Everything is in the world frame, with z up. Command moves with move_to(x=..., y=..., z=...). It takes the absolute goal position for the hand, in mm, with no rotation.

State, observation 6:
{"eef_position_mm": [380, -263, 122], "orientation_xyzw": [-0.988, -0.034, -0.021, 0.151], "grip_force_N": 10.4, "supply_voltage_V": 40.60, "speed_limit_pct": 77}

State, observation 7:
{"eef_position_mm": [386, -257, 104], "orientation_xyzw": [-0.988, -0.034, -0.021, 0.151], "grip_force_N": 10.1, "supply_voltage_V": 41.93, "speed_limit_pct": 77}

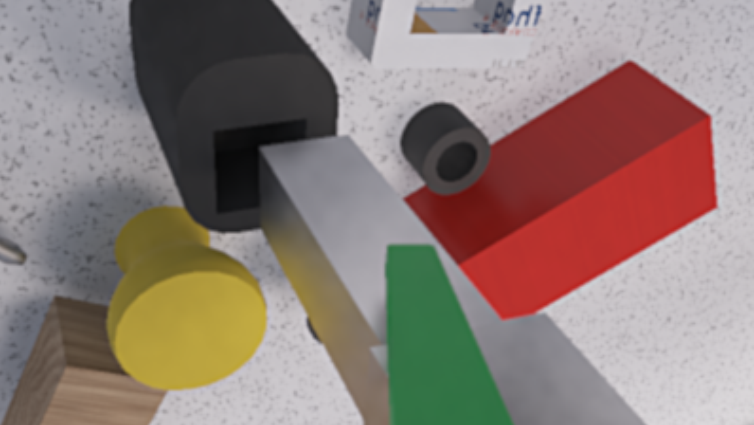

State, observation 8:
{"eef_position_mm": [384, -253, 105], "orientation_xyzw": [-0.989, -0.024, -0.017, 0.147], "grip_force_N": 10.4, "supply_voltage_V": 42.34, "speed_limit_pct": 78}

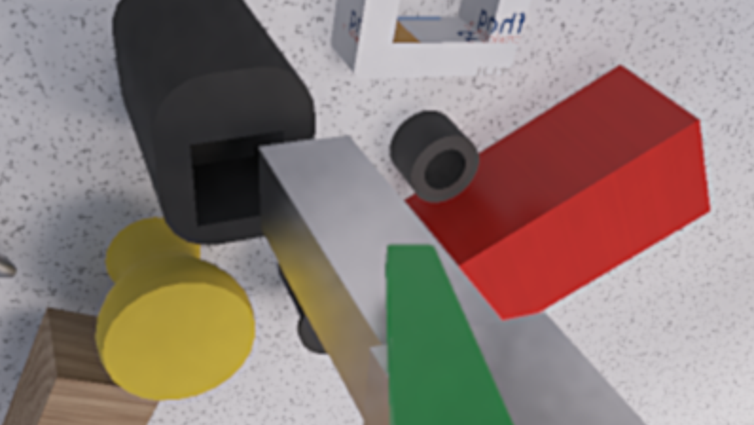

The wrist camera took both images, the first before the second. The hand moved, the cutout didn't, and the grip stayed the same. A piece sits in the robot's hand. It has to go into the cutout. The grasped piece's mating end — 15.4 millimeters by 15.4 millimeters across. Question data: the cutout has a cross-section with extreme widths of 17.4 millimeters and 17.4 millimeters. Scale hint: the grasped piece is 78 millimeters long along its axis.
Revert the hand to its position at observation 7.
move_to(x=386, y=-257, z=104)
